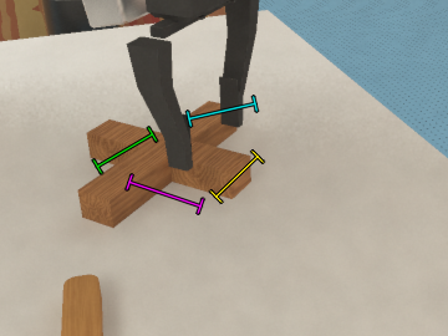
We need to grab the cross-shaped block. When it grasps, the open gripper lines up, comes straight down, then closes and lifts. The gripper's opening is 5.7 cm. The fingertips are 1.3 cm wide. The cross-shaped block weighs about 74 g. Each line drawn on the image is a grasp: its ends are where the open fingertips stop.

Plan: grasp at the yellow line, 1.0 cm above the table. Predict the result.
It's held firmly, and lifts cleanly.
